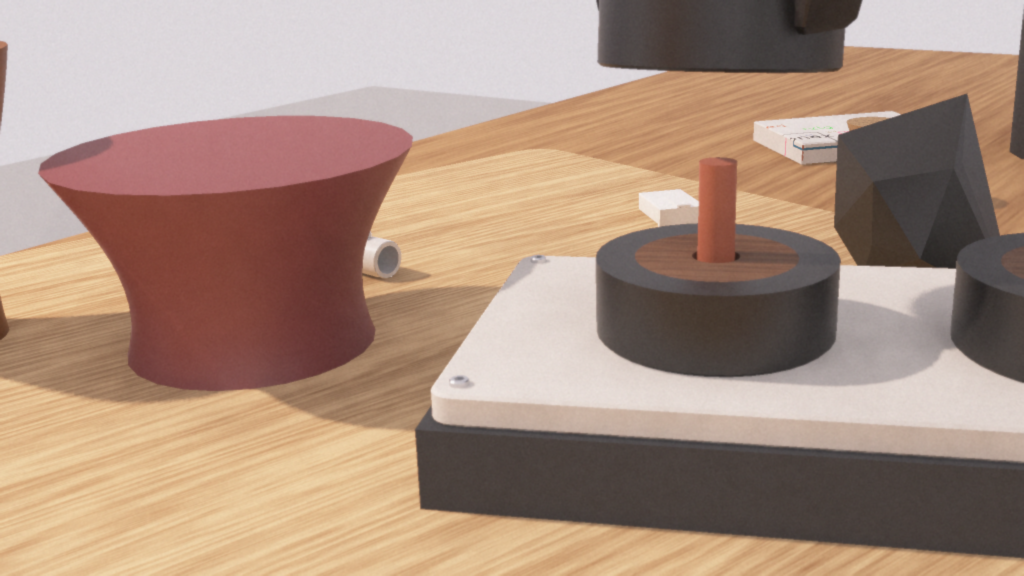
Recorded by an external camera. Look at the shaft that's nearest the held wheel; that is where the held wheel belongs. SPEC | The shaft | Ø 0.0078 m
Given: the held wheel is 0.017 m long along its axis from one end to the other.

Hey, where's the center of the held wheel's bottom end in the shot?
(717, 67)

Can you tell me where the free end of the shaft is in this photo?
(718, 161)

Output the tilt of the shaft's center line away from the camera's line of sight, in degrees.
77.1 degrees

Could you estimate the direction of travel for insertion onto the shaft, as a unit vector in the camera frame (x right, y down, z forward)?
[0.04, 0.95, 0.32]

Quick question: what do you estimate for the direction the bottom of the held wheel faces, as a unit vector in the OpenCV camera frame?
[-0.01, 0.97, 0.22]

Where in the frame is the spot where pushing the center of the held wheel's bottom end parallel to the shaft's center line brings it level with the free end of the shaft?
(716, 147)

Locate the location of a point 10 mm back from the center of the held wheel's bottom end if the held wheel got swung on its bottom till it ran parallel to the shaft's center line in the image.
(718, 20)

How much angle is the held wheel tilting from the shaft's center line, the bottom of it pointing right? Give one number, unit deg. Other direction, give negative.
-1.8

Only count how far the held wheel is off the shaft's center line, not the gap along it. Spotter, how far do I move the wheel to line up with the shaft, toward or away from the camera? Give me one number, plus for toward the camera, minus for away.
+13.0 mm

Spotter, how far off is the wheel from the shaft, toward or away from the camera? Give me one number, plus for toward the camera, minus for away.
-13.0 mm

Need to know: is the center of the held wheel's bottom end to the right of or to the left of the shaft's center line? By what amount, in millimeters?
Left, 0.5 mm

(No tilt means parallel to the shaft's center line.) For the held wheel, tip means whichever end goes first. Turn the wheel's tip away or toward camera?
away

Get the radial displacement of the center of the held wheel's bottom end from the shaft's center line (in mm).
13.1 mm
